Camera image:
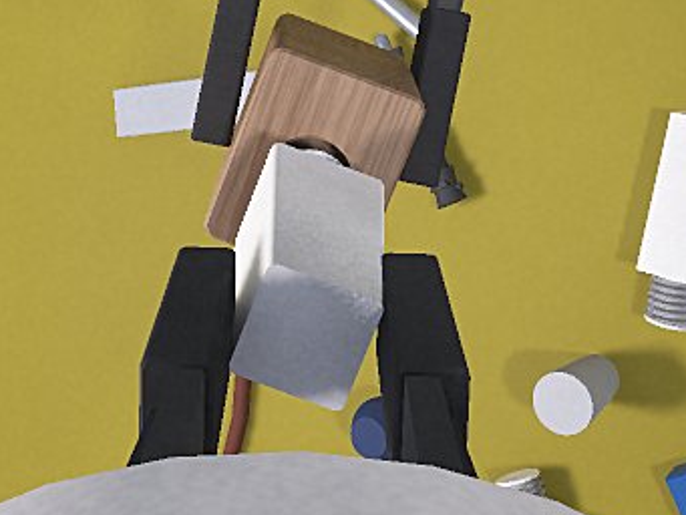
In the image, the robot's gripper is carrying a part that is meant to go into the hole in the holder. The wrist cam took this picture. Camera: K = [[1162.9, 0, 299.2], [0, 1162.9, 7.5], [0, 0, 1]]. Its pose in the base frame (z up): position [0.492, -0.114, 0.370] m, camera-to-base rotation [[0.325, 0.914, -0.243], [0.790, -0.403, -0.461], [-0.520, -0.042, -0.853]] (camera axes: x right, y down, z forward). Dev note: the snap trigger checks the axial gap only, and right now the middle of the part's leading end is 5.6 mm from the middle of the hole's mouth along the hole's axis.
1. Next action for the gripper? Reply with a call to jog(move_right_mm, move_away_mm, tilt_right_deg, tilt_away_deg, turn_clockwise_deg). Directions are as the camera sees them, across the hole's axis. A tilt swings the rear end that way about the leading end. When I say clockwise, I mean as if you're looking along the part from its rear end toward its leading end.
jog(0.0, 0.0, 0, 0, 0)
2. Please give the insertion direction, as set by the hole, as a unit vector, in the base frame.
[-0.37, -0.38, -0.85]
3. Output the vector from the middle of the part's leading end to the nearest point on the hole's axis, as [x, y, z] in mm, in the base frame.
[0.0, 0.0, 0.0]
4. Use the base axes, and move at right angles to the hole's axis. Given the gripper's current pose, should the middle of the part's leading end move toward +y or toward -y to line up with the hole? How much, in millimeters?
0.0 mm
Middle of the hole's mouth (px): [310, 179]
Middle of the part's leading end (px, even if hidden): [310, 187]
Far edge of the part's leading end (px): [309, 224]
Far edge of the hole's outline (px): [309, 219]
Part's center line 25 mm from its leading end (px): [308, 231]
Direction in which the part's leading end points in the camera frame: [0.02, -0.15, 0.99]
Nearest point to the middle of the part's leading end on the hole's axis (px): [310, 187]
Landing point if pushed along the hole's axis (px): [310, 179]
